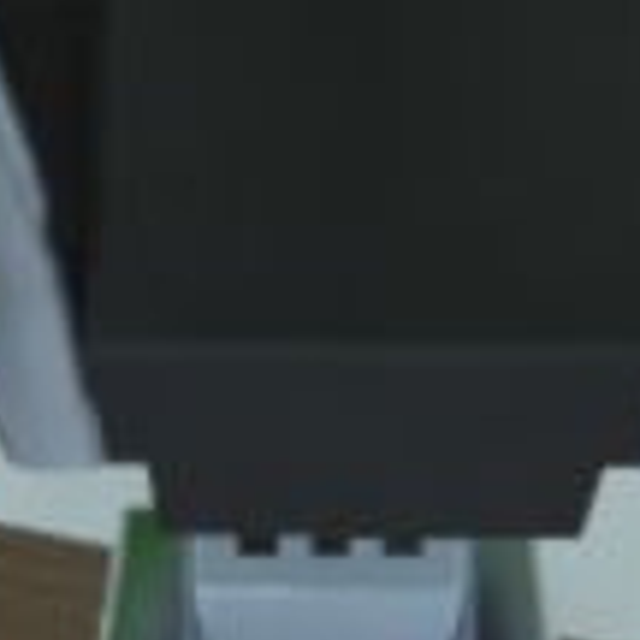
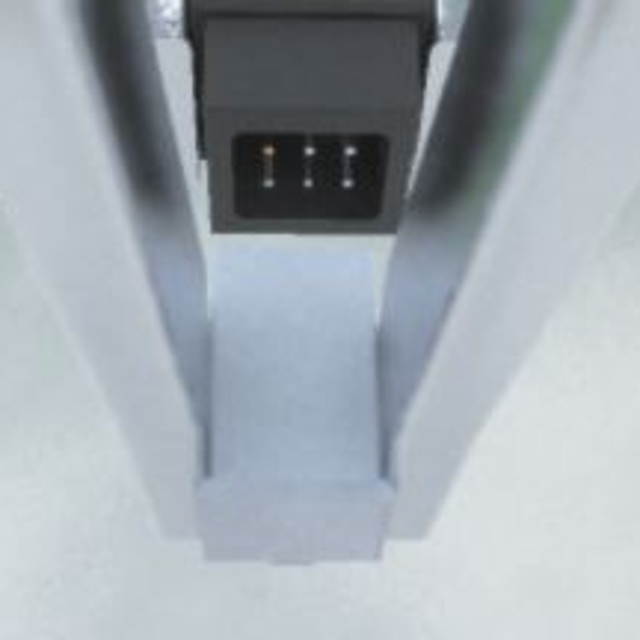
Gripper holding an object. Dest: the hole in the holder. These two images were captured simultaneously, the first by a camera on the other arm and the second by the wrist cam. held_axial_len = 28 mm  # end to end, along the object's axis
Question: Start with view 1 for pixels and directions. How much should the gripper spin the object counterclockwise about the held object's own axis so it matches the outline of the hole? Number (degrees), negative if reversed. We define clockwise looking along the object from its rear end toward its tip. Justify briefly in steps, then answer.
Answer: Across its tip, its midline runs from (195, 503) to (464, 505)
Matched to the hole, that would run from (195, 503) to (464, 505)
So it's rolled about 0°
So: 0
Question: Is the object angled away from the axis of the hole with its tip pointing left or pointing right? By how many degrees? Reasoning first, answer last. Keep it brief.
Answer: Tip at (330, 504)
20 mm back along its center line: (326, 619)
If it were straight, that would be at (327, 619)
The difference has a component of 0.2 px left
At about 14.99 px/mm, that's 0.2 / 14.99 = 0.0 mm
Its rear end leans asin(0.0 / 20) = 0° that way
So: 0°
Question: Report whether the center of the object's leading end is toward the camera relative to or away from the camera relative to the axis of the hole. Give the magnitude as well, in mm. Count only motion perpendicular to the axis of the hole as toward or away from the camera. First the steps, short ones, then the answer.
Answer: View 1: tip at (330, 504), hole at (369, 389)
View 2: tip at (292, 284), hole at (309, 178)
Let g be the gap along the axis, d the offset away from view 1's camera, and s the offset to the right in view 1
s ≈ -1.9 mm
In view 1 it looks 6.7 mm out along the axis: 0.43 g - 0.9 d - 0.02 s = 6.7
In view 2 it looks 9.6 mm out along the axis: 0.7 g + 0.72 d + 0.01 s = 9.6
Solving: g = 14.3 mm, d = -0.6 mm
So: toward, 0.6 mm
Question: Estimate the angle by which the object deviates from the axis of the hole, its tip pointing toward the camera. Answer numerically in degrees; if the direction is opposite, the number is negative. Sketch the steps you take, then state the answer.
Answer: Tip at (330, 504)
20 mm back along its center line: (326, 619)
If it were straight, that would be at (327, 619)
The difference has a component of 0.1 px away from the camera
At about 14.21 px/mm, that's 0.1 / 14.21 = 0.0 mm
Its rear end leans asin(0.0 / 20) = 0° that way
So: 0
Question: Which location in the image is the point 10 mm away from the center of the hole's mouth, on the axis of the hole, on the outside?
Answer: (364, 466)
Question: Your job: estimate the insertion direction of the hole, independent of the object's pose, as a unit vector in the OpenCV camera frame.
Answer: [-0.01, -0.24, -0.97]
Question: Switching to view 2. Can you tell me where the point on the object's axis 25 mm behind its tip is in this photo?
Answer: (293, 503)
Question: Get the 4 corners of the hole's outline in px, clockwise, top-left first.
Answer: (230, 131), (392, 133), (380, 220), (233, 219)
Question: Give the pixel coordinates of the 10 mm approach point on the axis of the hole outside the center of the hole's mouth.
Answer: (310, 254)
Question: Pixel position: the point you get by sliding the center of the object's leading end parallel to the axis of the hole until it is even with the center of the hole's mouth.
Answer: (291, 174)
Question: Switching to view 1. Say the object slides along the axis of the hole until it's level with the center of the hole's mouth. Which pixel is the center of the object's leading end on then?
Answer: (333, 398)
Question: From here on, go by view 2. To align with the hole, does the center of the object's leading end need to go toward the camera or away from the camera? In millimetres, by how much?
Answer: away, 0.6 mm
